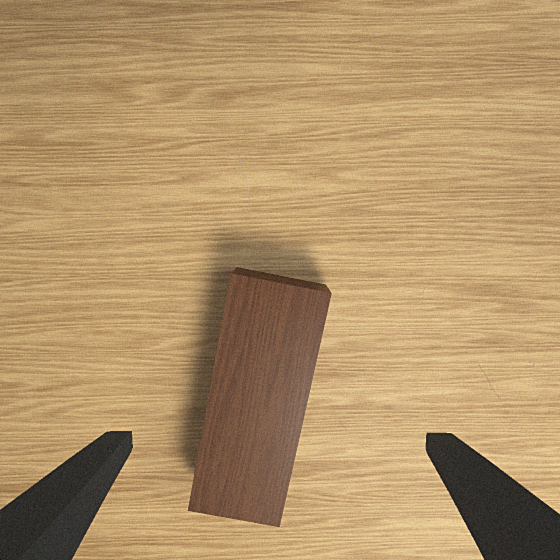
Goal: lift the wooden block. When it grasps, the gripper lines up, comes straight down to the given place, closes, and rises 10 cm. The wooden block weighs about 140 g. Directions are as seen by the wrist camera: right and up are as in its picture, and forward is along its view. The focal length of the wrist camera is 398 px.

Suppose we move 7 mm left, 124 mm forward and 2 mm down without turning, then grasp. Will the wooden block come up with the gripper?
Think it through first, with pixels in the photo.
Open fingertips: [198, 358] and [336, 359]
Their height above the table: 18 mm
Way in: clear.
The fingers overlap it by 11 mm from their tips.
Width at the pads: 57 mm
Once gripped, the pads press on it about 10° from head-on.
Weight: about 140 g
Center of mass: [257, 395], 25 mm horizontally from the middle of where it's gripped
The pads can hold that.
Answer: Yes.

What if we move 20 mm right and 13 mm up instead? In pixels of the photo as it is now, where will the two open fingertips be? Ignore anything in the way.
[204, 391] and [498, 392]

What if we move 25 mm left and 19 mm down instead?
[42, 507] and [336, 508]

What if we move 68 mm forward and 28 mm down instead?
[188, 441] and [370, 442]

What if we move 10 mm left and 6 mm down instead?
[95, 460] and [389, 461]
